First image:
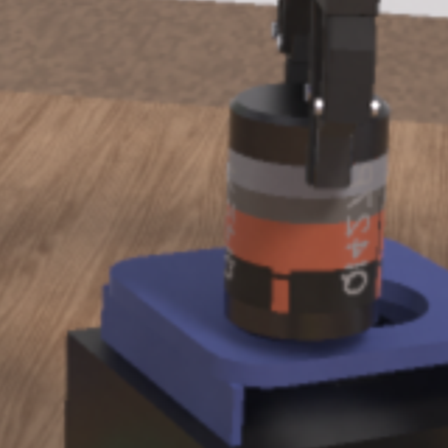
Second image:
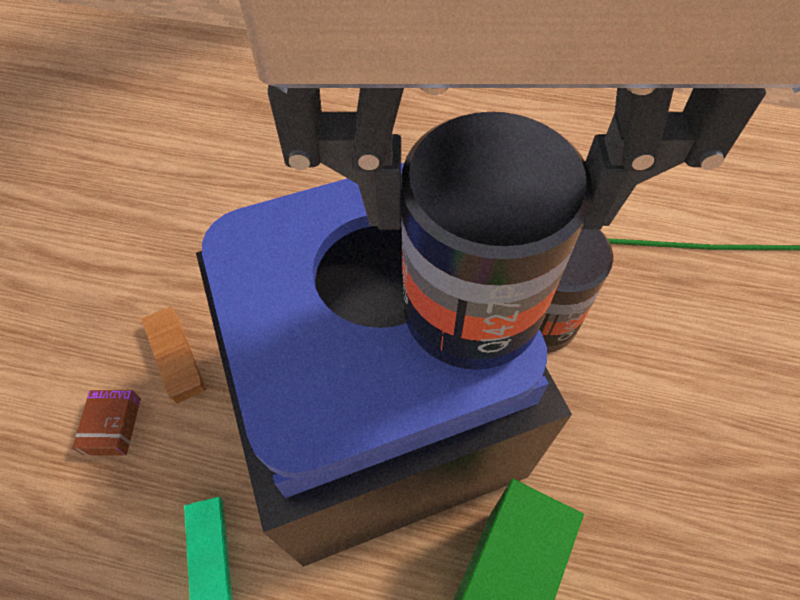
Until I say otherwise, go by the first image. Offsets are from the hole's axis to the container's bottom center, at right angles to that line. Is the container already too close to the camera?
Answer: Yes
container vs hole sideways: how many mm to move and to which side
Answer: 14 mm, right
